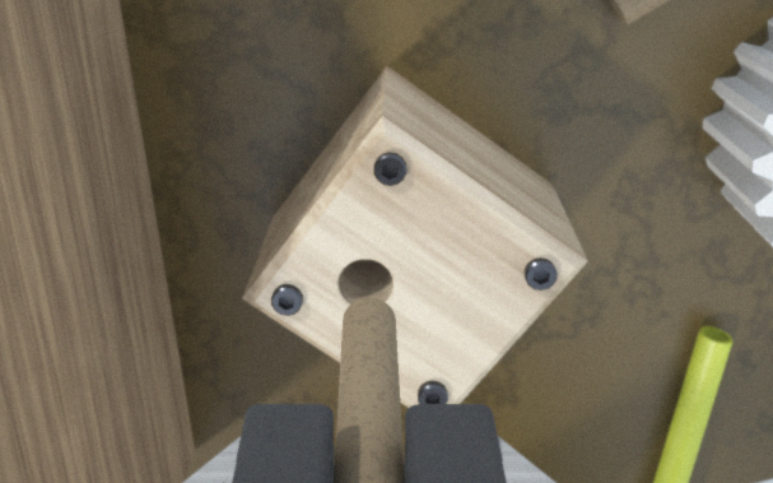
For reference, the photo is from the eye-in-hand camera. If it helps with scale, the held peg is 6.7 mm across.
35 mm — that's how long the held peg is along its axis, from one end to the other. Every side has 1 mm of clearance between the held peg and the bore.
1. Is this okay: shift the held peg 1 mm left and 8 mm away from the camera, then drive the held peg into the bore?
No. Tilt the held peg's rear end 2° left, pivoting on its leading end. Then make that move, and guide it straight in.
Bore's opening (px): [365, 284]
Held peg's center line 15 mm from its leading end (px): [369, 396]
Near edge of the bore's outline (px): [367, 259]
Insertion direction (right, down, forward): [0.04, -0.28, 0.96]
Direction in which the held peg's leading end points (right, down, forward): [0.00, -0.30, 0.95]
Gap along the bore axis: 24 mm
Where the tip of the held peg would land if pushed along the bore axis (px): [375, 238]
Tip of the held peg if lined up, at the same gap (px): [357, 375]
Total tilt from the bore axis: 3°
